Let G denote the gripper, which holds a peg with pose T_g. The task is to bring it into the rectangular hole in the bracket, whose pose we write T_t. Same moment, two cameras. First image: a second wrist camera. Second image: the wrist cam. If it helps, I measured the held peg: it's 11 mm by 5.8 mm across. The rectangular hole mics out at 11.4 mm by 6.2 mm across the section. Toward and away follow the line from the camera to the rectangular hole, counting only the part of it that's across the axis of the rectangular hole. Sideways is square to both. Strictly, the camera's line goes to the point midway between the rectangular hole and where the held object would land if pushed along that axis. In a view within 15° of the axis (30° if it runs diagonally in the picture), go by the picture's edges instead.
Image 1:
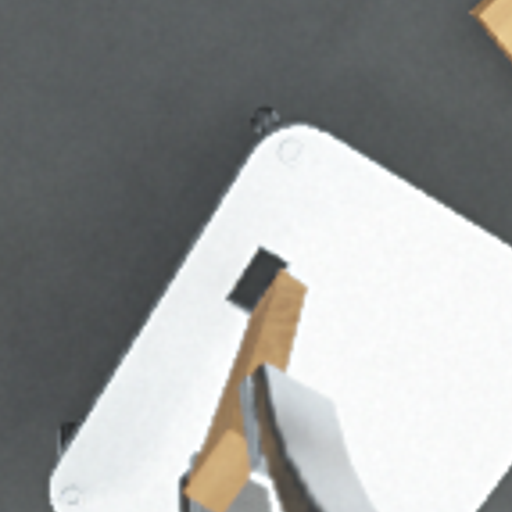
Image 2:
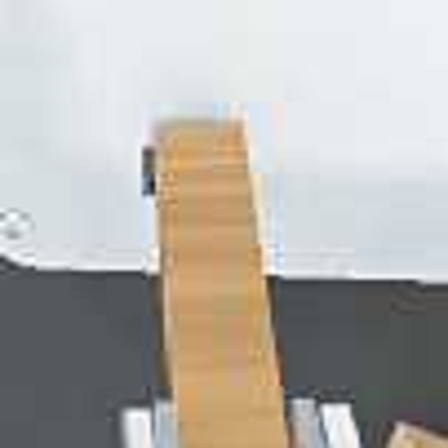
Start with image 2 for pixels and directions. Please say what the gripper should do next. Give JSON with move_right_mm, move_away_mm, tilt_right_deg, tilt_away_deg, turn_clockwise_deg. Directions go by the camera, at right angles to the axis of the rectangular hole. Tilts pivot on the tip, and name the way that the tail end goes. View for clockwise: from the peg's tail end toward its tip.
{"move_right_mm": 0.0, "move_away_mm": 4.7, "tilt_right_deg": -9, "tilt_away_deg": -11, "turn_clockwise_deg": 0}
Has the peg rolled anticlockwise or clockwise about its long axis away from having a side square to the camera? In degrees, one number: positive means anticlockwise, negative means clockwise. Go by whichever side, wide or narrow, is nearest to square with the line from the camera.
-5.8
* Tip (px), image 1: (278, 301)
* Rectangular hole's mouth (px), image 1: (257, 282)
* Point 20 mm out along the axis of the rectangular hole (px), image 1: (275, 317)
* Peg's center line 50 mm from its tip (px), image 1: (247, 400)
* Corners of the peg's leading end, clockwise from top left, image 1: (282, 268), (309, 286), (275, 334), (248, 317)
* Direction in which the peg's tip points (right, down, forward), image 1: [0.18, -0.37, 0.91]
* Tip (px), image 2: (197, 144)
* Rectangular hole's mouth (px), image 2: (192, 175)
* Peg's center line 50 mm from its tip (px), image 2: (225, 402)
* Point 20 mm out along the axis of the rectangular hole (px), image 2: (180, 235)
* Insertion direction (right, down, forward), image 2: [0.12, -0.47, 0.88]
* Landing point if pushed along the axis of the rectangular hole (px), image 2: (198, 139)
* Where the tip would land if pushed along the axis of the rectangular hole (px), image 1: (277, 298)
